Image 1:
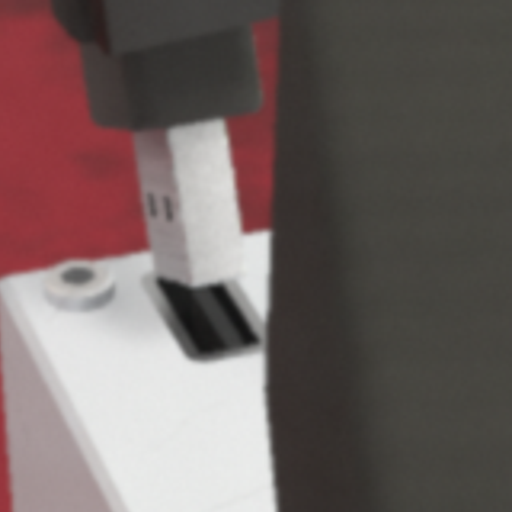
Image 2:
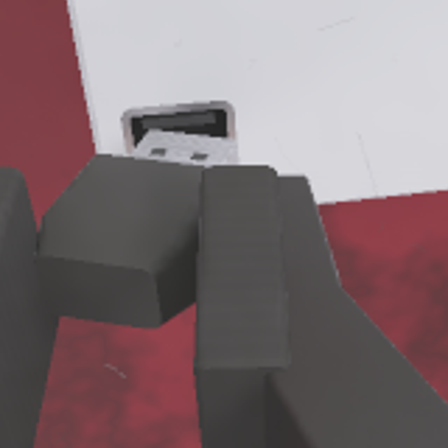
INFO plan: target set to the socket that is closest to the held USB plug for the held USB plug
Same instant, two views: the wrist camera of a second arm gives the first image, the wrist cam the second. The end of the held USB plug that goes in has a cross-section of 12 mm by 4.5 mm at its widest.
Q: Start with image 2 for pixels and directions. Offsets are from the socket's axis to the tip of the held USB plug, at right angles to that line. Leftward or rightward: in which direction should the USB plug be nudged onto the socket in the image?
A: Leftward
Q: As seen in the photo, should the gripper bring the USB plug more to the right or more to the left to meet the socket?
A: It should bring it more to the left.
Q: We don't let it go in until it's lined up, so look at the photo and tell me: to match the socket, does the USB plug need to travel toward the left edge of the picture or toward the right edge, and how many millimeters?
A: Toward the left edge, 1.4 mm
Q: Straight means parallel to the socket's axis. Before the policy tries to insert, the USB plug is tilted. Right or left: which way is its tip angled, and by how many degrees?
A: Right, 24 degrees
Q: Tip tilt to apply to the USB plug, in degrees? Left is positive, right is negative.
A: +24°
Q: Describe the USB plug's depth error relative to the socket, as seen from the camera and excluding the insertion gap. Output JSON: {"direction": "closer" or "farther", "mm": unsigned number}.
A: {"direction": "farther", "mm": 1.0}
